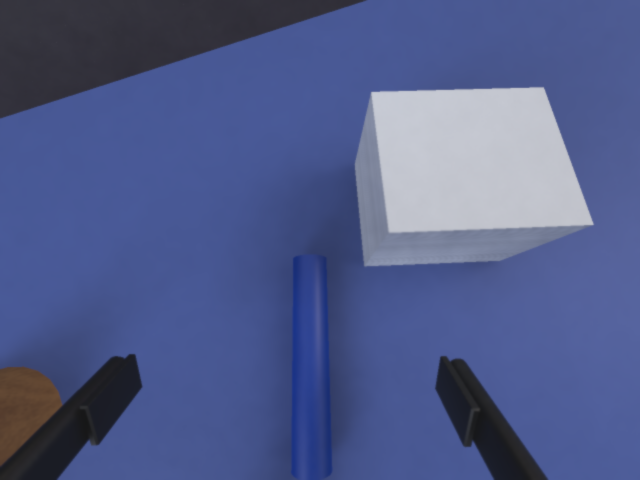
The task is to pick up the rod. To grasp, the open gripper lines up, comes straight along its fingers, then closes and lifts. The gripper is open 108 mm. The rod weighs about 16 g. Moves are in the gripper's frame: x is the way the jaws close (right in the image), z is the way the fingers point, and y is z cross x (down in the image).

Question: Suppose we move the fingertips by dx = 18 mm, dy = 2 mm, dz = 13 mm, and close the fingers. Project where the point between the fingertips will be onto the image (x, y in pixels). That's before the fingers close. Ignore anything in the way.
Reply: (335, 351)

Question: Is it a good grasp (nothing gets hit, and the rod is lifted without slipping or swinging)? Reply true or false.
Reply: false

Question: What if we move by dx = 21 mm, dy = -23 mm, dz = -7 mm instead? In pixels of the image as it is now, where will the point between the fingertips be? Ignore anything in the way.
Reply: (353, 327)

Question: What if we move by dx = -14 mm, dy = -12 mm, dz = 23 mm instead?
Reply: (260, 309)

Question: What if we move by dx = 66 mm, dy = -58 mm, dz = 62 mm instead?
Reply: (428, 190)

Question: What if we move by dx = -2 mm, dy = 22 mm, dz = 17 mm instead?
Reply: (288, 384)
